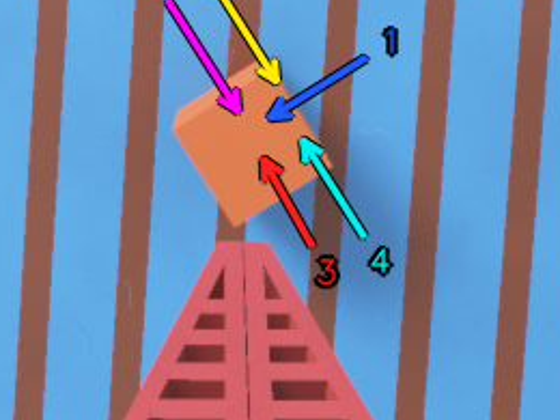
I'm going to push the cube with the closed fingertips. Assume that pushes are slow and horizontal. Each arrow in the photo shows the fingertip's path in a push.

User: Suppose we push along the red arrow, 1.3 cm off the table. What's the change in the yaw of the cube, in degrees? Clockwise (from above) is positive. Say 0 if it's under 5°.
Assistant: 0
